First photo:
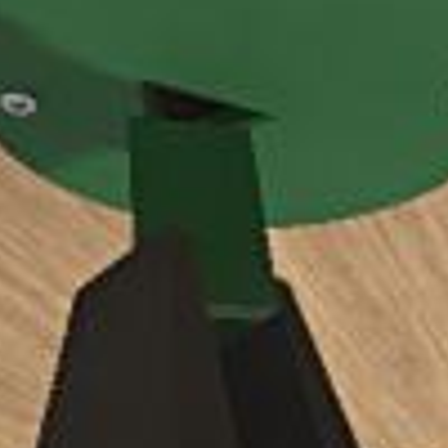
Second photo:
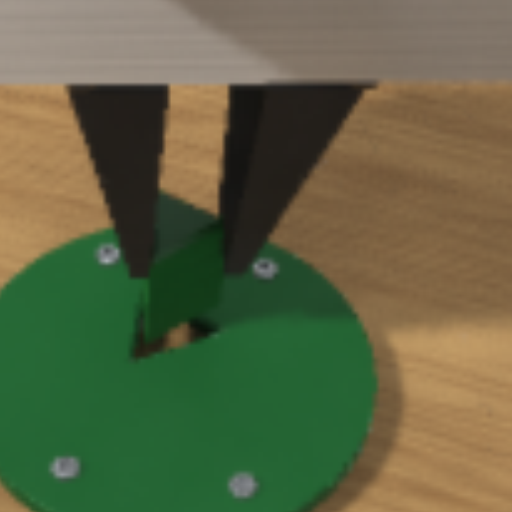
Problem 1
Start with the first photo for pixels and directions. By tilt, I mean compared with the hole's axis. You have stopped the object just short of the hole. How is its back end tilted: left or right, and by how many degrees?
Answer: Right, 6°
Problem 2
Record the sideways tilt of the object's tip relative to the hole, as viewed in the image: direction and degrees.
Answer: Left, 6°
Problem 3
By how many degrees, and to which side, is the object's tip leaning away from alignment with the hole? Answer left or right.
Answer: 6 degrees, left
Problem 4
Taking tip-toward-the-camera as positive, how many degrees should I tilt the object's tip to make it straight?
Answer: 10 degrees
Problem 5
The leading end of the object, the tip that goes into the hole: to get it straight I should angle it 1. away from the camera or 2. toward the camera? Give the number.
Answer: 2
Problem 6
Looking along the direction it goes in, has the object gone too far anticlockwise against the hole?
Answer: Yes
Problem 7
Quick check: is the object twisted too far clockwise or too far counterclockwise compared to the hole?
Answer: counterclockwise
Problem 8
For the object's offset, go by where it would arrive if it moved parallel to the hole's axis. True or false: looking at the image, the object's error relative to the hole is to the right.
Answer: False
